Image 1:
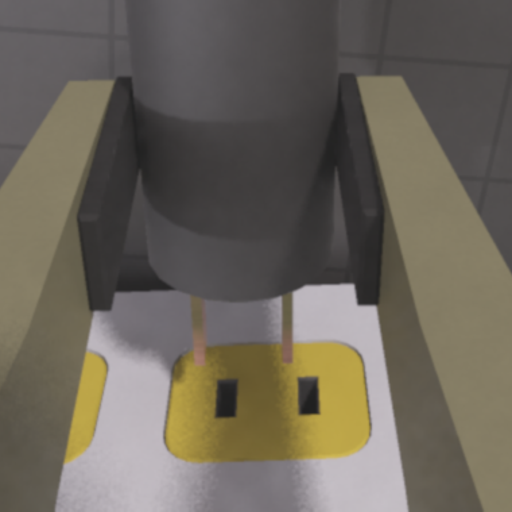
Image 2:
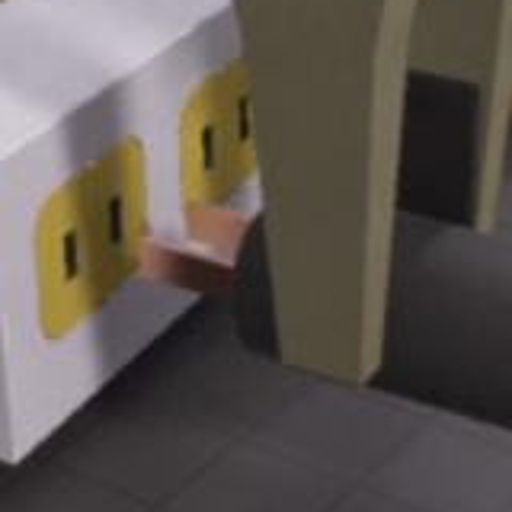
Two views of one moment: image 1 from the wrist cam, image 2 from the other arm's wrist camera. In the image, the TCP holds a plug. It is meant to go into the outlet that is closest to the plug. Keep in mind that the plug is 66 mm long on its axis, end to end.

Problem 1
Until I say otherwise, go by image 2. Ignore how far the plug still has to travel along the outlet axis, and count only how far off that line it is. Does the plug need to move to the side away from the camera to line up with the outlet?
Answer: No

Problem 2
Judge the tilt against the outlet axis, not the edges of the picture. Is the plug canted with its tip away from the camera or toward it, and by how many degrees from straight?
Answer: Tip away from the camera, 2°

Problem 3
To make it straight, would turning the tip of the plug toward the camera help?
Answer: Yes

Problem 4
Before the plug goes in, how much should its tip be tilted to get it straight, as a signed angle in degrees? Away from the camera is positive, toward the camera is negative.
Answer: -2°

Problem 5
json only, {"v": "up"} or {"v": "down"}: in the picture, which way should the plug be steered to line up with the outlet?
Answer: {"v": "down"}
